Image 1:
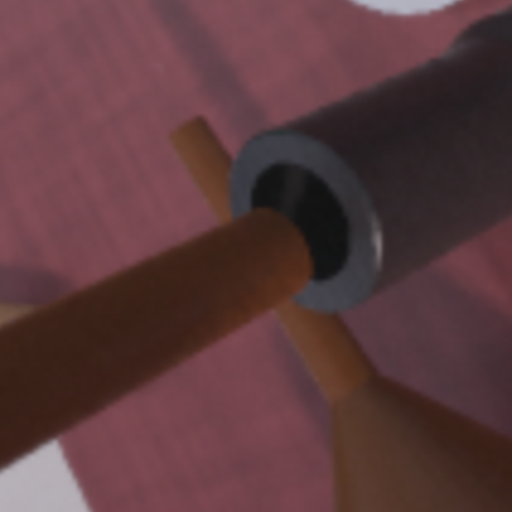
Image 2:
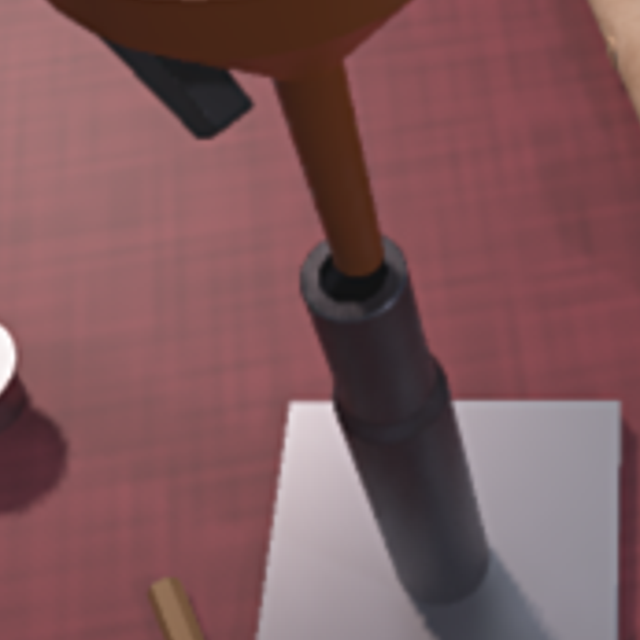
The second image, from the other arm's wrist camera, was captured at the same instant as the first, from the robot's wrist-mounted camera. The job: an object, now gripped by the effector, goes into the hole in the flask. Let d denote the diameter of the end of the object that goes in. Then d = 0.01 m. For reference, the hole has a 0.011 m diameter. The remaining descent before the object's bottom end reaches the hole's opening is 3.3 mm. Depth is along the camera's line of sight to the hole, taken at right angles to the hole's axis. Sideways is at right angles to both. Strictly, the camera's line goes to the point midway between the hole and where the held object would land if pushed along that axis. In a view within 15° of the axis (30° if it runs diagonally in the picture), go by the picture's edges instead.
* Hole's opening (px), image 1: [299, 221]
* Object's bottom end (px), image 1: [274, 251]
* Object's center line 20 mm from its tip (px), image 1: [128, 328]
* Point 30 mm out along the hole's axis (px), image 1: [77, 332]
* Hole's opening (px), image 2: [352, 273]
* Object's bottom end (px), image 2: [358, 254]
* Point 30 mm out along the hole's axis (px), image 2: [318, 165]
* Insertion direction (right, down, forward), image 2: [0.01, 0.57, 0.82]
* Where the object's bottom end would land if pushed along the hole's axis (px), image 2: [362, 265]
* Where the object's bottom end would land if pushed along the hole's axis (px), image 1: [296, 240]
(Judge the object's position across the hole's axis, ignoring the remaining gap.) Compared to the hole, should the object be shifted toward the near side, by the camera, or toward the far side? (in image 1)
Toward the near side, 2 mm.
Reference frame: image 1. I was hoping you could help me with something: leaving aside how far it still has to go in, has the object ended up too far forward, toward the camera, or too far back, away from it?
back
